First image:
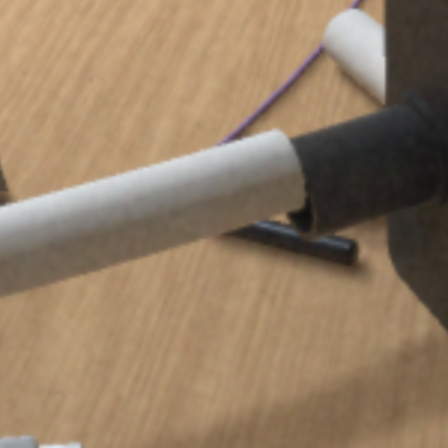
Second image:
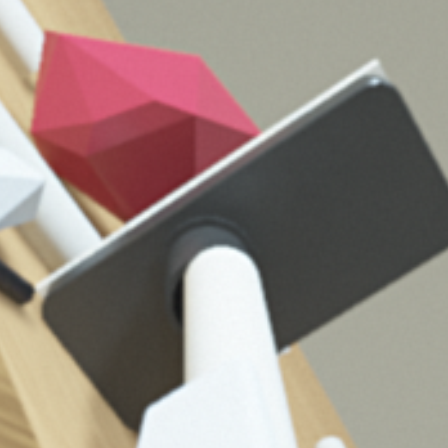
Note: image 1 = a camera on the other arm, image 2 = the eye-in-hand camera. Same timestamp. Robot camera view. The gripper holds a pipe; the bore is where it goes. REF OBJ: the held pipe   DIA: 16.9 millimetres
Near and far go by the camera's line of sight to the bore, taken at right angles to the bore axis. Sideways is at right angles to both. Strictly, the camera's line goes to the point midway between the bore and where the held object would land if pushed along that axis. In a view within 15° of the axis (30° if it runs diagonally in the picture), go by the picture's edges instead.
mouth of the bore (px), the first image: (293, 191)
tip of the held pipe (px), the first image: (287, 169)
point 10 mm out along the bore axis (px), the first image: (248, 206)
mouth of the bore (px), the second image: (210, 302)
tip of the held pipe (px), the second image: (221, 284)
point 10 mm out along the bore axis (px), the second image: (211, 316)
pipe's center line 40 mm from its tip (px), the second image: (228, 344)
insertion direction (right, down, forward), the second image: [-0.07, -0.45, 0.89]
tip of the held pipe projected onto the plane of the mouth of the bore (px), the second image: (221, 284)
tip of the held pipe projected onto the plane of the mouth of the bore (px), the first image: (287, 169)
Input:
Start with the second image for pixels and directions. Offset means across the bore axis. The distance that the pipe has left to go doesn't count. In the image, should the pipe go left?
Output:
Yes
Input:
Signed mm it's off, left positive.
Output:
-3 mm
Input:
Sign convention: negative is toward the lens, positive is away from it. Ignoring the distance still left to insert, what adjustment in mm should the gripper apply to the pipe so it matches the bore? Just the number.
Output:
4
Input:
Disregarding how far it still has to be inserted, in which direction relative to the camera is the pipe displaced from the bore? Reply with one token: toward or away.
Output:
toward
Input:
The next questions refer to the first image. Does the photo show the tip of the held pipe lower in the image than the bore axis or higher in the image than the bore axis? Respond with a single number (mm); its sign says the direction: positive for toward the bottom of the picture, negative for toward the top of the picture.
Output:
-5
